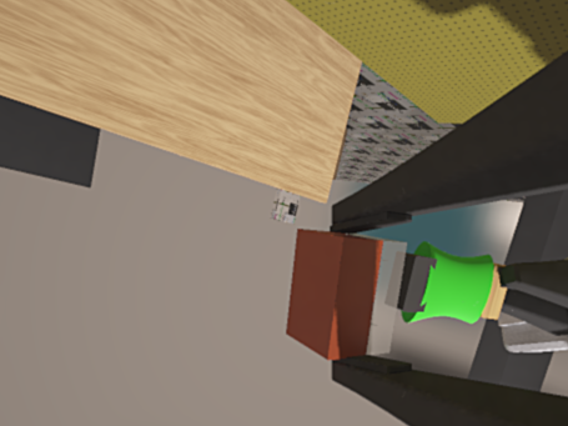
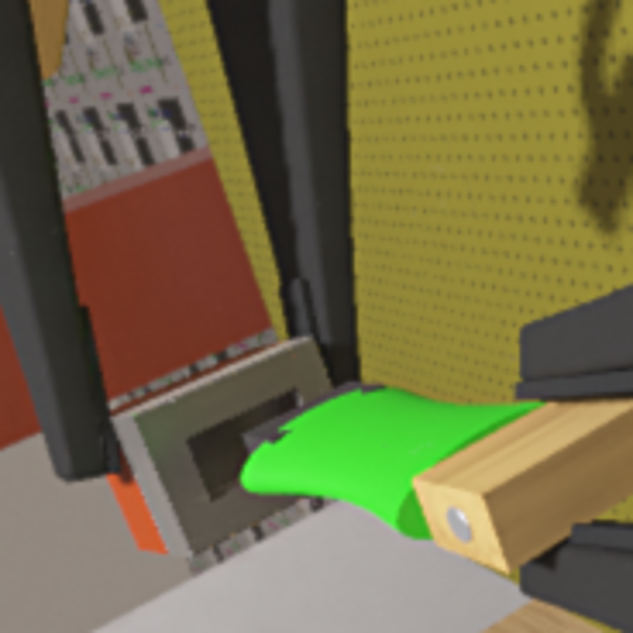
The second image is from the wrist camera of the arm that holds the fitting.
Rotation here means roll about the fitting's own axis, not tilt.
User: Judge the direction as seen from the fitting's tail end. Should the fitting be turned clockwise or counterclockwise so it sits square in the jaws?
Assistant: clockwise
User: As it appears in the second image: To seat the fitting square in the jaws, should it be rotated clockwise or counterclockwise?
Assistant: clockwise
